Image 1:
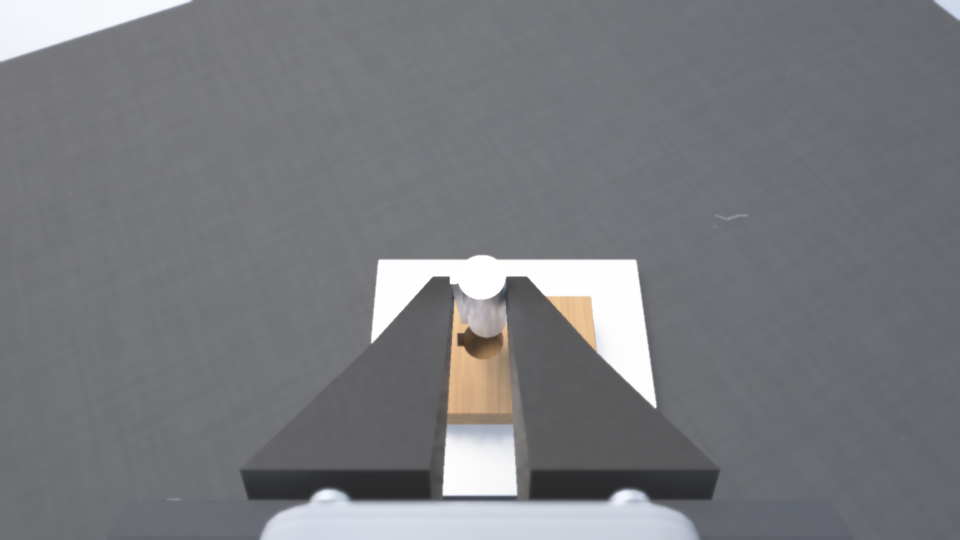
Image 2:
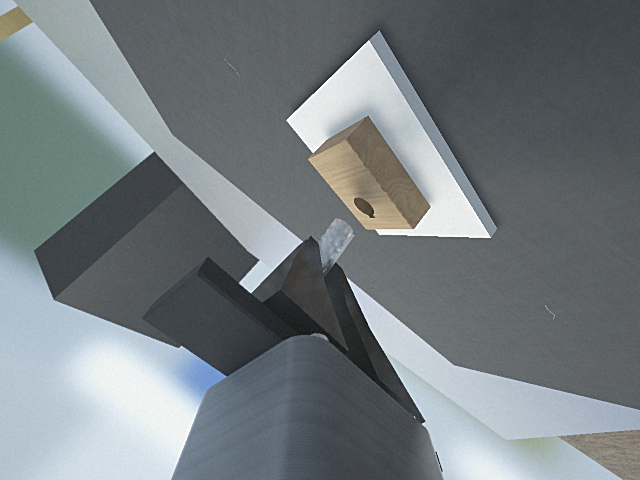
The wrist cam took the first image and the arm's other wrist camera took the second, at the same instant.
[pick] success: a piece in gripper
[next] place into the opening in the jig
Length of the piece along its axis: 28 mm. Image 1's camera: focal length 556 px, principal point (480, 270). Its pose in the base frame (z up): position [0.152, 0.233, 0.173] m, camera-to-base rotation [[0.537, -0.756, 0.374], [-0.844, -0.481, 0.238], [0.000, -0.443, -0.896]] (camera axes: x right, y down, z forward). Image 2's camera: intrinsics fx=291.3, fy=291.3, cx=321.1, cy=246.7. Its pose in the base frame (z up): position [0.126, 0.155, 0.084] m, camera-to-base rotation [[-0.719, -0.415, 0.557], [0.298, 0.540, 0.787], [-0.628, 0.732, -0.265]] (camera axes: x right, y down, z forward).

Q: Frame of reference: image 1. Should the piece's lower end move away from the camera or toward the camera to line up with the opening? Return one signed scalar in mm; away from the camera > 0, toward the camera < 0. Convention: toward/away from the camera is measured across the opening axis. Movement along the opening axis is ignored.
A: -1.1
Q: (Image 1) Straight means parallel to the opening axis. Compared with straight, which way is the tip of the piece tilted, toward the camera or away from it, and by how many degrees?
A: Away from the camera, 2°
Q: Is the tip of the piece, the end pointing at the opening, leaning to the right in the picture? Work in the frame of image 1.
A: Yes
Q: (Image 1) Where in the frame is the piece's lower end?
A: (487, 318)
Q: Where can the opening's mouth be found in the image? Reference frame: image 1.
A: (483, 339)
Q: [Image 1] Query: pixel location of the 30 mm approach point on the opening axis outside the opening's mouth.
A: (483, 298)
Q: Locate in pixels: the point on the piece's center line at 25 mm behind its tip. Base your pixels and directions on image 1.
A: (482, 282)
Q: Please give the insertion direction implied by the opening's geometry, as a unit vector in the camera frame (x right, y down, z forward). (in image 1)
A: [0.00, 0.44, 0.90]
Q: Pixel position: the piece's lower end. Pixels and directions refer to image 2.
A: (343, 225)
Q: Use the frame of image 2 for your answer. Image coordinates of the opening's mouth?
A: (363, 206)
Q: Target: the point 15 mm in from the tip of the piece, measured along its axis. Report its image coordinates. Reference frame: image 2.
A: (325, 250)
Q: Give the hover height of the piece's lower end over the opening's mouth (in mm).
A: 14.0 mm
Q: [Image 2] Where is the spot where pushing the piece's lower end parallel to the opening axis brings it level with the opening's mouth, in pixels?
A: (361, 205)
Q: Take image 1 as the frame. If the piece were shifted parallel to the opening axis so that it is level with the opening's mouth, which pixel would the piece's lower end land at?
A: (486, 336)
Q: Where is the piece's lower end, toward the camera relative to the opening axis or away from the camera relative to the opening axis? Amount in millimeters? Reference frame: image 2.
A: Away, 0.6 mm
